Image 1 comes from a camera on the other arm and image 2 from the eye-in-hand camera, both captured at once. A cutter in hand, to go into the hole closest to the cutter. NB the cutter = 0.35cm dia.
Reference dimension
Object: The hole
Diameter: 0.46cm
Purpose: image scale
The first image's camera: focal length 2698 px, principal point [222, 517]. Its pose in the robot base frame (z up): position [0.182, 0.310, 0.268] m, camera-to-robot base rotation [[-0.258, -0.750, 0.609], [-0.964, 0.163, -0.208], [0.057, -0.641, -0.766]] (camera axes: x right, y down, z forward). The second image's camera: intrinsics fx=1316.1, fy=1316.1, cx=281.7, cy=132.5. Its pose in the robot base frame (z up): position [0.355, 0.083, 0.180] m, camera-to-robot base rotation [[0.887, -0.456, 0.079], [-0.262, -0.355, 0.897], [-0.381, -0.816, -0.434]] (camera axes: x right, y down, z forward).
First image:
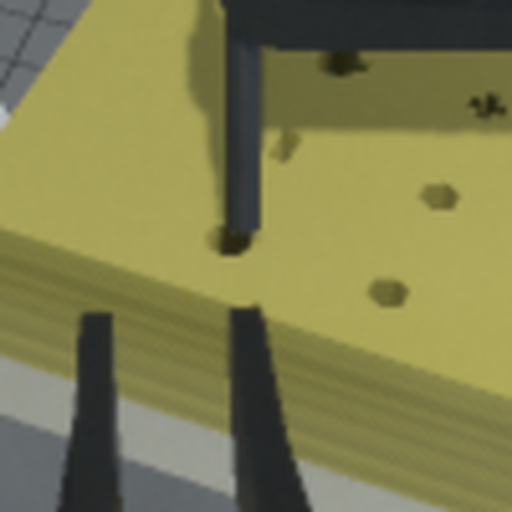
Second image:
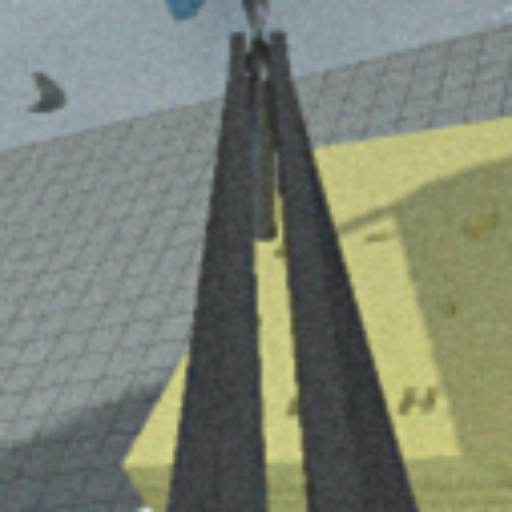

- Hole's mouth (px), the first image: [228, 240]
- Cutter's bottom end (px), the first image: [244, 229]
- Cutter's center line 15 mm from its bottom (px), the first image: [244, 81]
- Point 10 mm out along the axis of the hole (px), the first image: [235, 164]
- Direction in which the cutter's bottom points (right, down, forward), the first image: [0.00, 0.87, 0.49]
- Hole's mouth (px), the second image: [288, 248]
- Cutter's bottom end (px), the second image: [265, 238]
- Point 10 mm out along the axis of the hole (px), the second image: [262, 193]
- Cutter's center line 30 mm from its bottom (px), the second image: [257, 43]
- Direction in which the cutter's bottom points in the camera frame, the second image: [0.03, 0.91, 0.41]
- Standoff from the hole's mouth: 3.7 mm
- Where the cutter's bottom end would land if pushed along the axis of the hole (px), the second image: [275, 257]
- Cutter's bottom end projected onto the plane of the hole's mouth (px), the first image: [241, 256]
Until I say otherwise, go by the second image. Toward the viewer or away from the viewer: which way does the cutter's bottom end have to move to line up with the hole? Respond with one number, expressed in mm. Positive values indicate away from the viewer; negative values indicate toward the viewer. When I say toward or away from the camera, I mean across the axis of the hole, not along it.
0.7
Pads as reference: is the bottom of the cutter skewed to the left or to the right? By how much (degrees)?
0°
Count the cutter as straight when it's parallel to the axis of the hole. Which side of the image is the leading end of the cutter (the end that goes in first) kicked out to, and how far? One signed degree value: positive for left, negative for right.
21°
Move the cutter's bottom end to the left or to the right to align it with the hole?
Right
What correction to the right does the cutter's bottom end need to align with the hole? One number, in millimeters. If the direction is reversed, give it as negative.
2.4
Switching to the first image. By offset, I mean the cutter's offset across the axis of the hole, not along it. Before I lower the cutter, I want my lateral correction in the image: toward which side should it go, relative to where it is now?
The left.
